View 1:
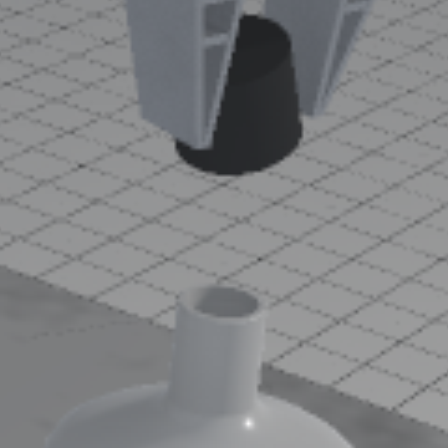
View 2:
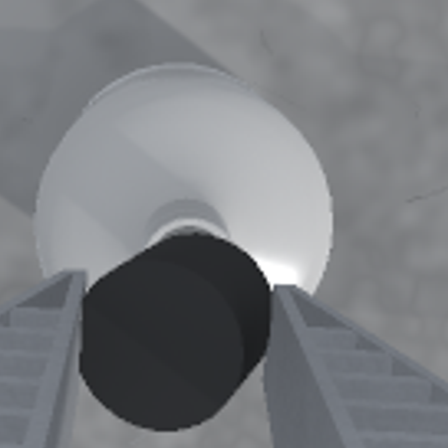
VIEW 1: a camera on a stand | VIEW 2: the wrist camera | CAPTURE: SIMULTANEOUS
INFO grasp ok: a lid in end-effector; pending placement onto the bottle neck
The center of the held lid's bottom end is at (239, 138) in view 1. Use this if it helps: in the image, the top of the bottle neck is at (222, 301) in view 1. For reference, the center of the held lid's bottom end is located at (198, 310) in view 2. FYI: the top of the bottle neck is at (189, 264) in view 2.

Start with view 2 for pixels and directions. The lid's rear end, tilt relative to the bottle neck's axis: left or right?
Left
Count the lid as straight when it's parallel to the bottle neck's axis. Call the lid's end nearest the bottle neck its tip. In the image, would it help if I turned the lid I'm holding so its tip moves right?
No
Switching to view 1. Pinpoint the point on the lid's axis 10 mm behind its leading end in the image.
(232, 90)
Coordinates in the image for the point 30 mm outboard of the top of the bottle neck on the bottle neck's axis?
(239, 142)
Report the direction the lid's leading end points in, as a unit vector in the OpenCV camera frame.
[0.11, 0.87, 0.49]
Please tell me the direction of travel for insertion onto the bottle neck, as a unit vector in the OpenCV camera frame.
[-0.11, 0.96, 0.26]
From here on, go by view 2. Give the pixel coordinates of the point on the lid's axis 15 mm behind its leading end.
(164, 340)
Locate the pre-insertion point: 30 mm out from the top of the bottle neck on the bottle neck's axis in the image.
(195, 313)
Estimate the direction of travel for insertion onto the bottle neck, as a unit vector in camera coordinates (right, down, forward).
[0.01, -0.30, 0.96]
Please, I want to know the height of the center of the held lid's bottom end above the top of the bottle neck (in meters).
0.0306 m
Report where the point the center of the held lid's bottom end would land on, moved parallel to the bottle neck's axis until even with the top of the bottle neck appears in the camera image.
(191, 261)
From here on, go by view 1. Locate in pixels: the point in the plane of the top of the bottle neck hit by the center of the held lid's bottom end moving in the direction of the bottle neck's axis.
(221, 300)
